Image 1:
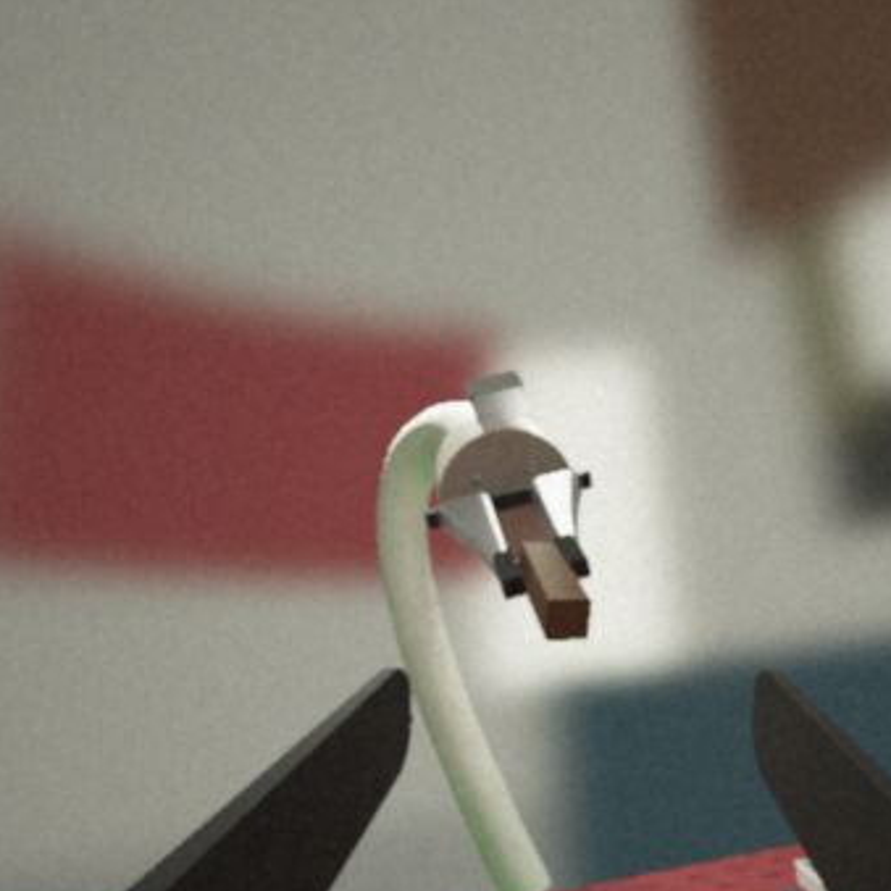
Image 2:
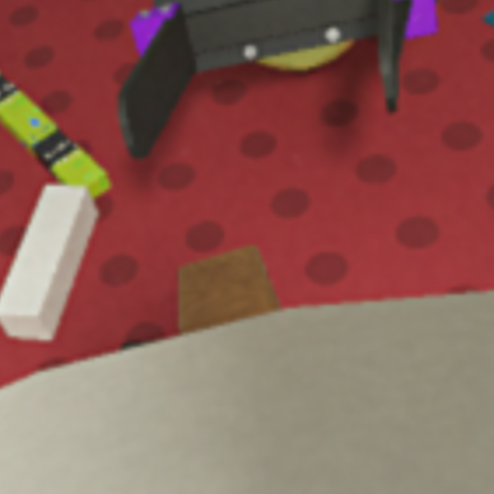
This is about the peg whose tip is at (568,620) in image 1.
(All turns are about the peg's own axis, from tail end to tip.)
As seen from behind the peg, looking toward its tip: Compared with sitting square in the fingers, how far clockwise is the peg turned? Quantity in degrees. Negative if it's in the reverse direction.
-17
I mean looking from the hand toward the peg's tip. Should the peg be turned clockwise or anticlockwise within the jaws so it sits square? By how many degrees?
clockwise, 17°
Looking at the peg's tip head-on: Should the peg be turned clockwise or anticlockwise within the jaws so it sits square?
anticlockwise
